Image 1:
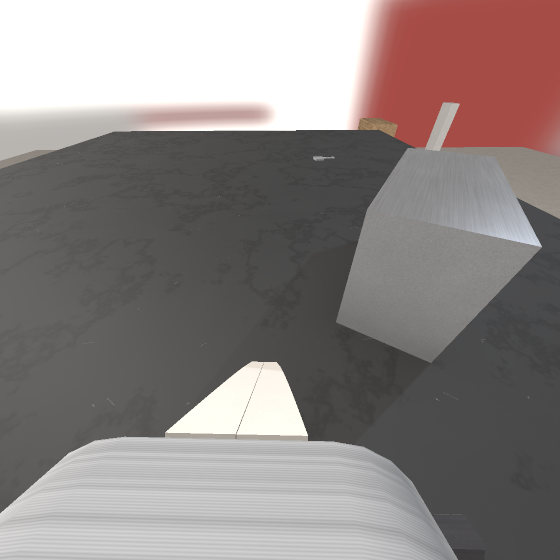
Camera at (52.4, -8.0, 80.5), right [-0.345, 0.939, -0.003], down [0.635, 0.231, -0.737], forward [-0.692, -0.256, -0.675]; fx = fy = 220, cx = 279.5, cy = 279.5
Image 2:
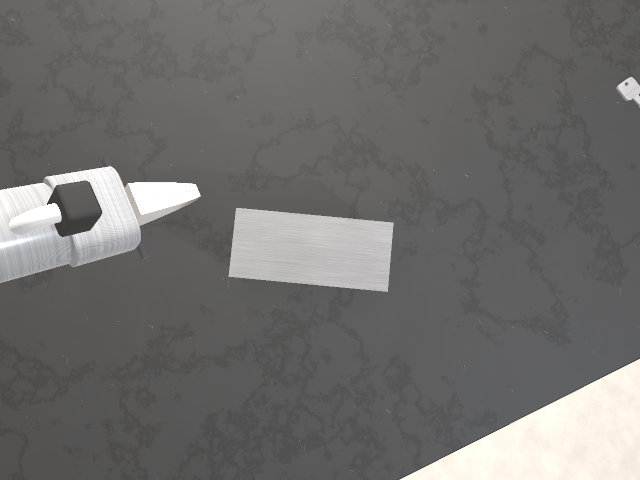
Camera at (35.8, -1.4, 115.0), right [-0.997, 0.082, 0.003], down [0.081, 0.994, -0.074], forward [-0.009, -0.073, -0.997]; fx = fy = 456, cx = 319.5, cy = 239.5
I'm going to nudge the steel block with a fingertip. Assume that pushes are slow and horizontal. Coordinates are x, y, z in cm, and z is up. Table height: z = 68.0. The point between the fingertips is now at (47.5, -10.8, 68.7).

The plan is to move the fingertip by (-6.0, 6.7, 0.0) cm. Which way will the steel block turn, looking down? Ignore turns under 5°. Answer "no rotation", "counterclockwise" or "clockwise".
counterclockwise
